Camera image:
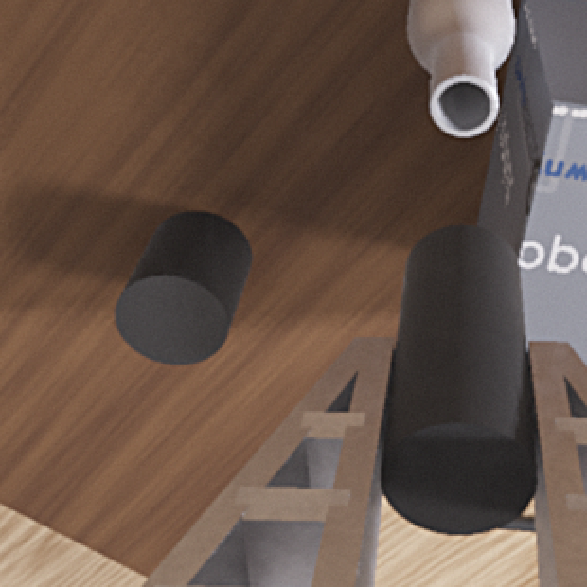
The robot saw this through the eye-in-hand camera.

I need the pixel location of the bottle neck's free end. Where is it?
[463, 106]
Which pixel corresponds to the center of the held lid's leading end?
[462, 272]
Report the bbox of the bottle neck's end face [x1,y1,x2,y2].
[430, 75, 497, 136]
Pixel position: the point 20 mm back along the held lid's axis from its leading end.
[460, 389]
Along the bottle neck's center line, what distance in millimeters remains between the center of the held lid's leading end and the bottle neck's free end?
29 mm
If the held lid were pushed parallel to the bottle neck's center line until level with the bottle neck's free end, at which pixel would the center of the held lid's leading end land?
[459, 156]
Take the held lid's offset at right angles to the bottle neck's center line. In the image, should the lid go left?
No
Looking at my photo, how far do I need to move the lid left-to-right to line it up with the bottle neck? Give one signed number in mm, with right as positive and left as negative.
+1 mm
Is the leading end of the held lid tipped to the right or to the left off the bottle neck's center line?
Right
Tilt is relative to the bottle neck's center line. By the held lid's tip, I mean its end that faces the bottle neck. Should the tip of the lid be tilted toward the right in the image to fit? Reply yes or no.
no
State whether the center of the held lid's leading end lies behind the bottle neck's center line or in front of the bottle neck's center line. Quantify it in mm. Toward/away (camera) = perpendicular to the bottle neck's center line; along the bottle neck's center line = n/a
8 mm behind
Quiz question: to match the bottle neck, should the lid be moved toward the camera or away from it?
Toward it
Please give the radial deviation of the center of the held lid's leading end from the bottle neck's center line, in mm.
8
